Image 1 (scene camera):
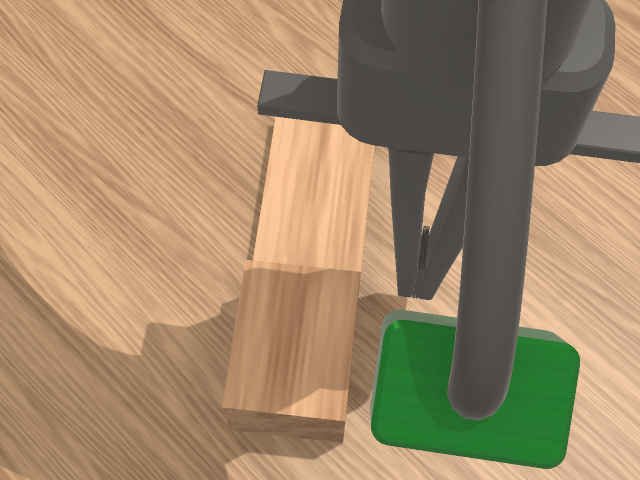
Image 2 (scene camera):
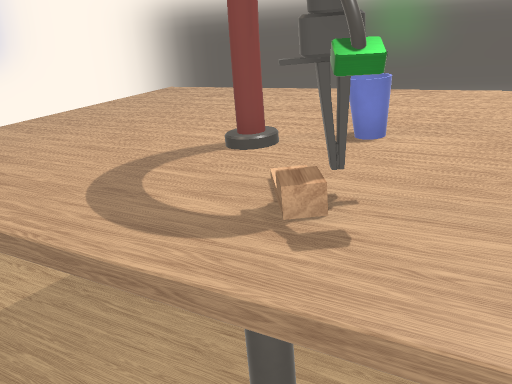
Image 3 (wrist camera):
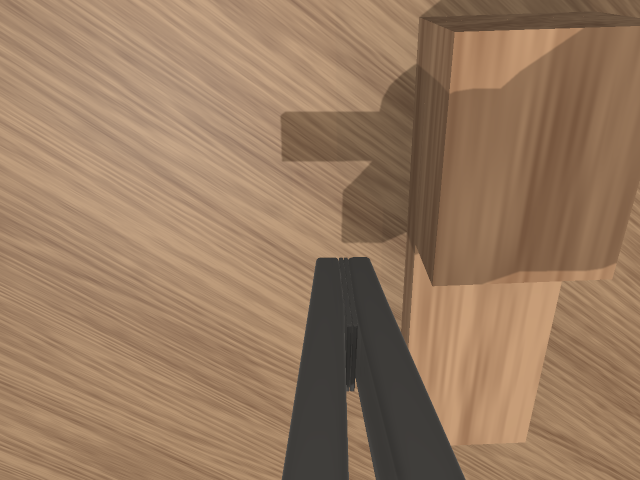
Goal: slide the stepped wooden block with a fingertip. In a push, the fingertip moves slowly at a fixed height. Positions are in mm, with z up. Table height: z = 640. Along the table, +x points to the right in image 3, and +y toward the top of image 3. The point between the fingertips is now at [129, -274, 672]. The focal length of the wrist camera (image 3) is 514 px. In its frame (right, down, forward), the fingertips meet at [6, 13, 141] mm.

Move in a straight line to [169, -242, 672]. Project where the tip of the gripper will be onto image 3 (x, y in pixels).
[507, 178]

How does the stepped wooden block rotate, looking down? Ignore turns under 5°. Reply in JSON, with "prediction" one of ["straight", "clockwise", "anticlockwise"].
{"prediction": "clockwise"}

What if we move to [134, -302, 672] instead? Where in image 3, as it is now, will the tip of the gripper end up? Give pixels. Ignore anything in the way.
[358, 367]

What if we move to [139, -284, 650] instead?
[368, 276]
